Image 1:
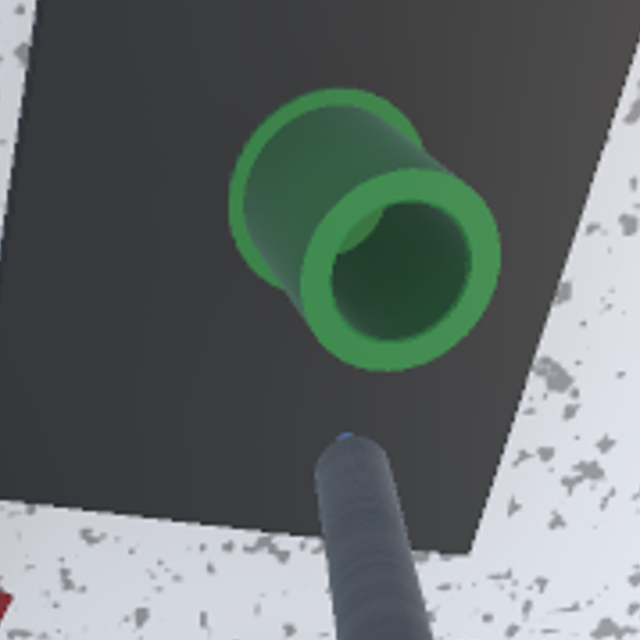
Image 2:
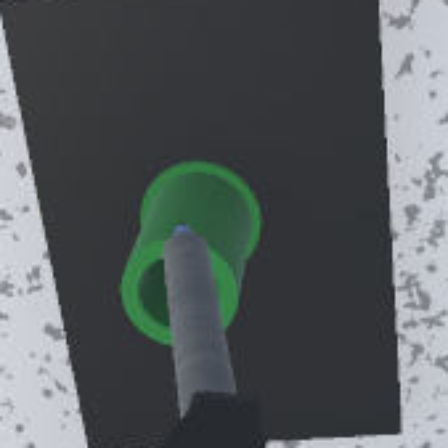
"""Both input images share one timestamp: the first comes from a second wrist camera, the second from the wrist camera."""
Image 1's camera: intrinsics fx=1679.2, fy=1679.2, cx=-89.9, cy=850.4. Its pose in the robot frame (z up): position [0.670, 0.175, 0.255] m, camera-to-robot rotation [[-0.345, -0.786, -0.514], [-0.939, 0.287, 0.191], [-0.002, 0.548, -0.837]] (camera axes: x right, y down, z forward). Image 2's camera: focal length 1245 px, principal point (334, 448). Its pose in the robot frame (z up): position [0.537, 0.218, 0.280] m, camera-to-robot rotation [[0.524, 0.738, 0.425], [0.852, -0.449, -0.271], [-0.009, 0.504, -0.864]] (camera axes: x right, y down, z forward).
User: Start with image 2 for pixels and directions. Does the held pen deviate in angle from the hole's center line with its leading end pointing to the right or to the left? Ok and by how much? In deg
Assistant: Left, 9°

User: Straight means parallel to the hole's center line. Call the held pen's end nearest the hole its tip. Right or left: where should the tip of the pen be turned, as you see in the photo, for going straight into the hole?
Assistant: right

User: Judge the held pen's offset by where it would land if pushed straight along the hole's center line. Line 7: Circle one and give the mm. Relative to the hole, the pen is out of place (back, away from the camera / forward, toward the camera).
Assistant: Forward, toward the camera, 17.2 mm
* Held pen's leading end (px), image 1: (344, 433)
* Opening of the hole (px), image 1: (400, 273)
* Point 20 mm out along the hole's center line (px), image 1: (445, 321)
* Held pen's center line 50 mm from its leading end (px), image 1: (375, 591)
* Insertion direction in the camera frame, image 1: [0.00, -0.55, 0.84]
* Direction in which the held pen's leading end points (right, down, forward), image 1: [0.16, -0.51, 0.85]
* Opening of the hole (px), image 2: (179, 293)
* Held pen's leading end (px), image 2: (181, 224)
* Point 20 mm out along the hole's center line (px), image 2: (166, 337)
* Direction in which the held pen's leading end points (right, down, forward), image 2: [-0.16, -0.51, 0.85]
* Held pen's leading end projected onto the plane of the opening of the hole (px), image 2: (186, 209)
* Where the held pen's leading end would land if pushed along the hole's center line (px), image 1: (330, 411)

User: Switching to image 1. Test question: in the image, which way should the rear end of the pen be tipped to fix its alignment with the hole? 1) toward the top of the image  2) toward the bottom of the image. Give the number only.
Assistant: 2

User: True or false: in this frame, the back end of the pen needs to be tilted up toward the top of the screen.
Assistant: False

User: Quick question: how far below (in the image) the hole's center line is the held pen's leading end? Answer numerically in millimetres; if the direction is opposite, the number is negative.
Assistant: 16.6
